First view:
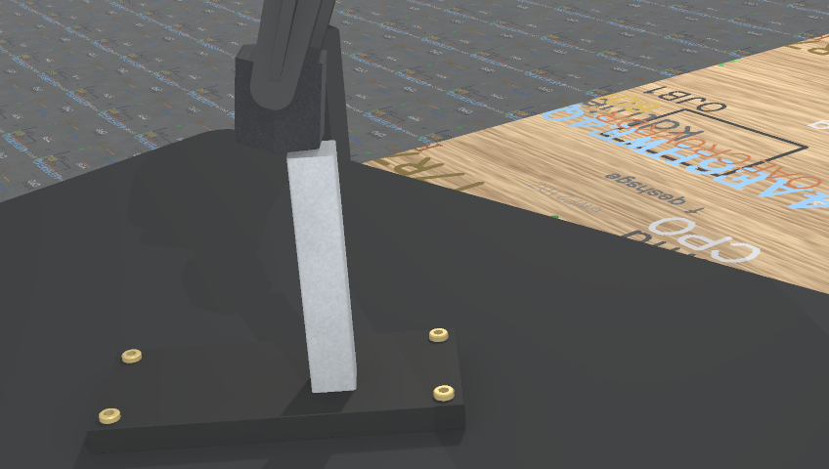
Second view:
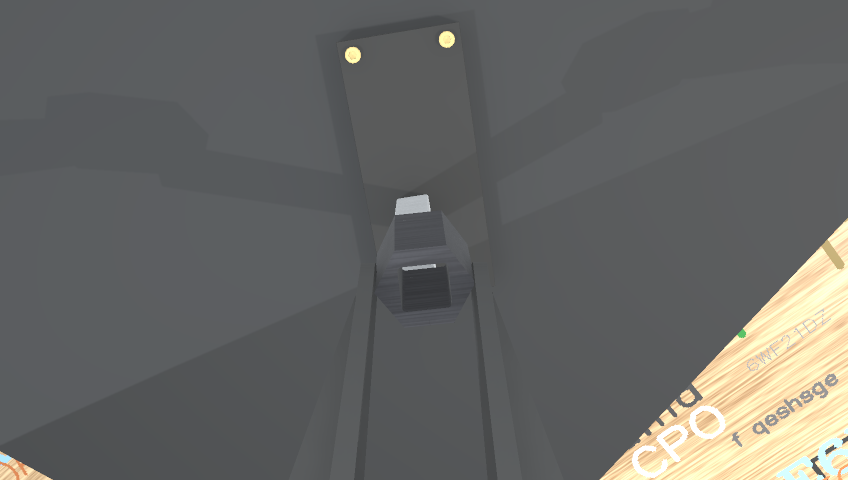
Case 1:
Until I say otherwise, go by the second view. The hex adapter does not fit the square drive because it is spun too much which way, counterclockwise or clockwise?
clockwise
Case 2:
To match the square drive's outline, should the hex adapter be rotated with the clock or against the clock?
against
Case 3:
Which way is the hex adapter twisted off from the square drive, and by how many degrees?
Clockwise, 3°
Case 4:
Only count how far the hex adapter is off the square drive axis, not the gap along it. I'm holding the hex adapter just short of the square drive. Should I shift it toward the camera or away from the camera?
I should shift it away from the camera.
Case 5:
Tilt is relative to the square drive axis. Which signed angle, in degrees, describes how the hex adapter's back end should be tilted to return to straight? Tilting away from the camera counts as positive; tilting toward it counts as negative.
-7°
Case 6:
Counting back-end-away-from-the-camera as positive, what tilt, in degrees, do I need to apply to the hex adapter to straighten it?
-7 degrees
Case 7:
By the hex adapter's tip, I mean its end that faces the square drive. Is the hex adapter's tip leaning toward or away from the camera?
It's leaning toward the camera.
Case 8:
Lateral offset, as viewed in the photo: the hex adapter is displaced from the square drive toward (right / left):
Right
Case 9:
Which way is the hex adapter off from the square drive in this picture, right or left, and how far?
Right, 2 mm
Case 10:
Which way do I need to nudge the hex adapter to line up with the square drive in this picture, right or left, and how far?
Left, 2 mm
